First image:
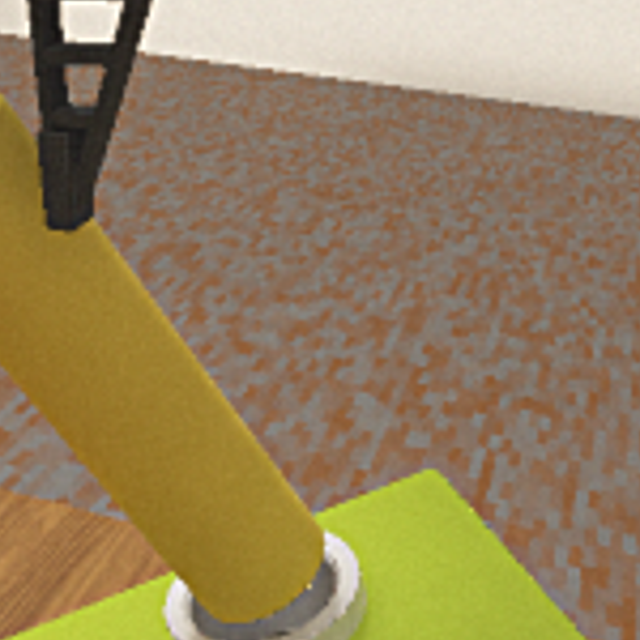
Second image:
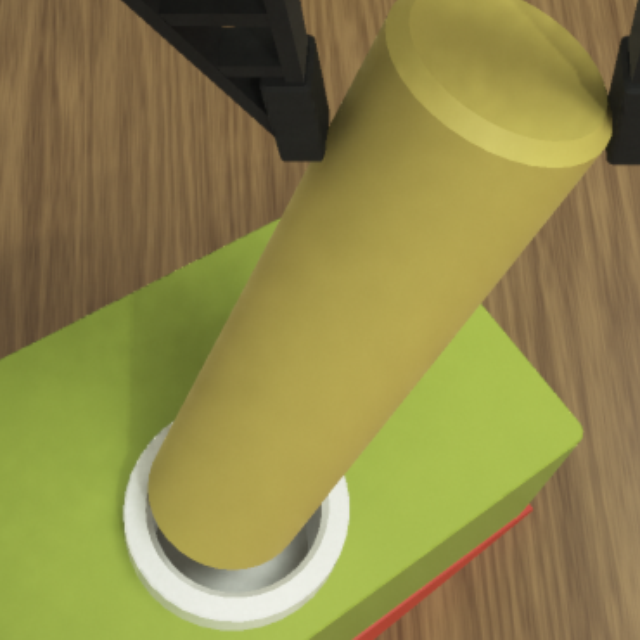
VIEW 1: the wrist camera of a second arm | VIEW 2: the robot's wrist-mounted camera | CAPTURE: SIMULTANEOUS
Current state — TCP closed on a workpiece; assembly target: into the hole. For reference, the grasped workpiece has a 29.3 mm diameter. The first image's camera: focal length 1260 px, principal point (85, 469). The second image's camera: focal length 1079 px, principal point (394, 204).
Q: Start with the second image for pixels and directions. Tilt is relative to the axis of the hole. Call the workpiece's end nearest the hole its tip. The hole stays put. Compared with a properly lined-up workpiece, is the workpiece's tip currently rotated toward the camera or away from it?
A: The tip is rotated 9° toward the camera.
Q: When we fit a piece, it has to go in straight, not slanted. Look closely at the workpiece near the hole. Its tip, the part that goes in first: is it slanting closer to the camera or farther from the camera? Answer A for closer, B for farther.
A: A
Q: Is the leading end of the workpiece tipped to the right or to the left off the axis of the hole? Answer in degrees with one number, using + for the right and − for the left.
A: -13
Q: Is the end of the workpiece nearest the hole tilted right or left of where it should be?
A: left
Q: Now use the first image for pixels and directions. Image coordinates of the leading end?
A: (267, 574)
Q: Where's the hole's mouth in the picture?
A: (259, 587)
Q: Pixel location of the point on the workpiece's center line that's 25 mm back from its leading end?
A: (203, 492)
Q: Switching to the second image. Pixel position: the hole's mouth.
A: (238, 504)
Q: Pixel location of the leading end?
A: (224, 496)
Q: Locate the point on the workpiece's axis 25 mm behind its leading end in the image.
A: (267, 430)
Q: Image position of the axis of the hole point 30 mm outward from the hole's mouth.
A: (249, 443)
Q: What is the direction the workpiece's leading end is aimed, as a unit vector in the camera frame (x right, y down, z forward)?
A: [-0.39, 0.62, 0.67]
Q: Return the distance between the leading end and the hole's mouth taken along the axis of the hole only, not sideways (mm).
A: 3.9
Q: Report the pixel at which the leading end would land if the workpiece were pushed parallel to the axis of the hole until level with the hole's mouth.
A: (223, 503)
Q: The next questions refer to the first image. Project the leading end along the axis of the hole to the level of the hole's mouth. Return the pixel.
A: (272, 588)
